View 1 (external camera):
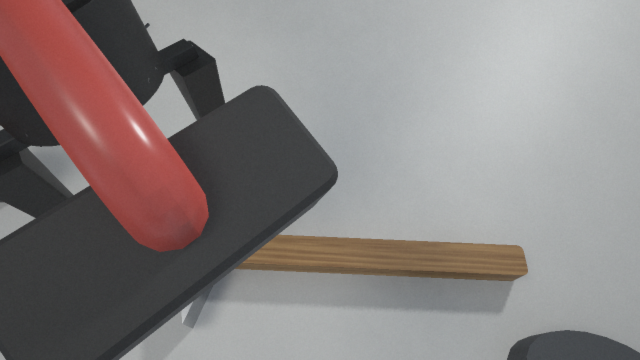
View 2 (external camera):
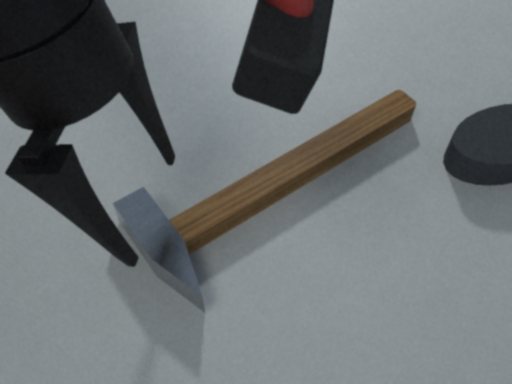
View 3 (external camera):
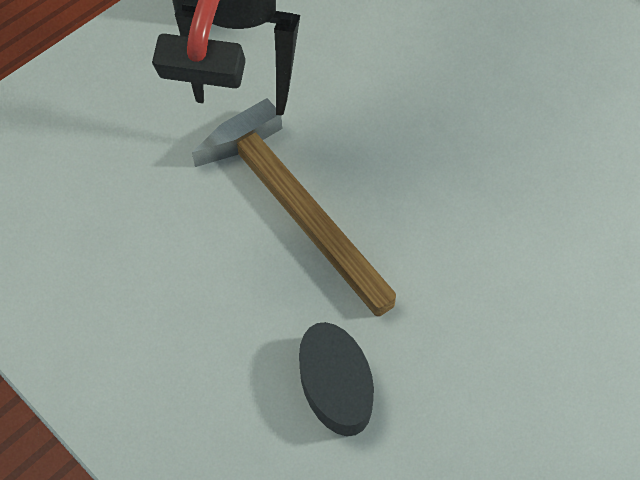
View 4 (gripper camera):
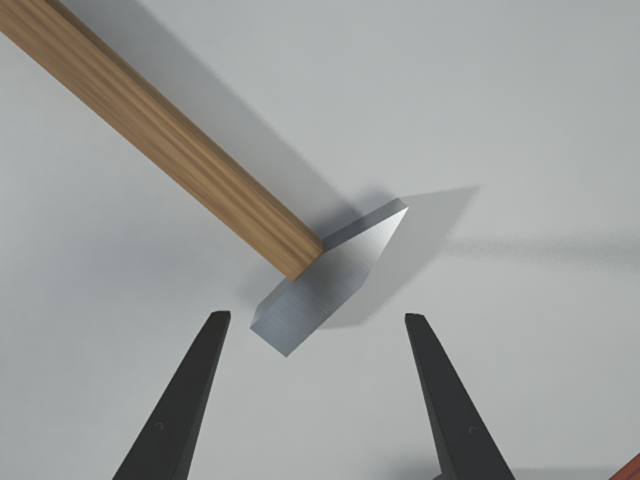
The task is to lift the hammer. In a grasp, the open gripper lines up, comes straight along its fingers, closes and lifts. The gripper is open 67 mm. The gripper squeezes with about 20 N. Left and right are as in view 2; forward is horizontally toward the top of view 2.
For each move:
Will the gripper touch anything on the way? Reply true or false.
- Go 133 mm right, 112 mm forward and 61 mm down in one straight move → true
